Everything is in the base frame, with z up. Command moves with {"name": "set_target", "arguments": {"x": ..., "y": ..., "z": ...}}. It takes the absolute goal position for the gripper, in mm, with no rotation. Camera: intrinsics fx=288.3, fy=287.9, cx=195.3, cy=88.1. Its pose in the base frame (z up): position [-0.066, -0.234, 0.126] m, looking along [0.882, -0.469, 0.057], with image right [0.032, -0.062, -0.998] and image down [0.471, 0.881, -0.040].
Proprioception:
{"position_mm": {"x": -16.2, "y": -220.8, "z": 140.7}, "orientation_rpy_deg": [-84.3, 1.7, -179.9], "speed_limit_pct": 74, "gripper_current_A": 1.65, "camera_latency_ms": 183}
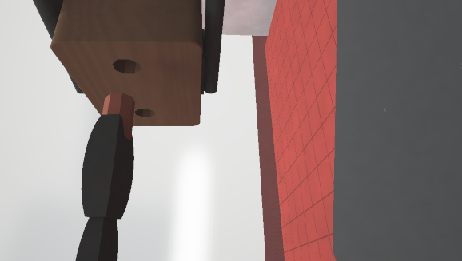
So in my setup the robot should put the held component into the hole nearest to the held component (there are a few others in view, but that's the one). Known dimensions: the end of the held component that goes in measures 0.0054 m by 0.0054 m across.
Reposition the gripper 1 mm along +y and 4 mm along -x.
{"name": "set_target", "arguments": {"x": -20.2, "y": -219.8, "z": 140.7}}
